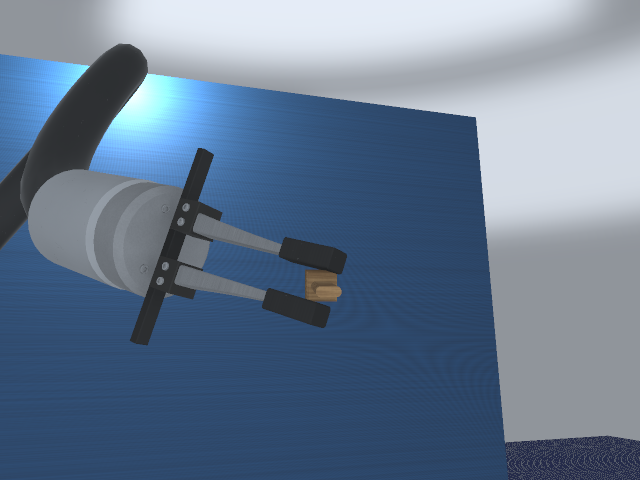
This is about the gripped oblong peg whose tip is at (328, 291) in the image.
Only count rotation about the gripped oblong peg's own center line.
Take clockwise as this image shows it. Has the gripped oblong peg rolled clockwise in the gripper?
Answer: no
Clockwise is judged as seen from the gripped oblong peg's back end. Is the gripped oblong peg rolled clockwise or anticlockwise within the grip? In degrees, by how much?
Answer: 18° clockwise
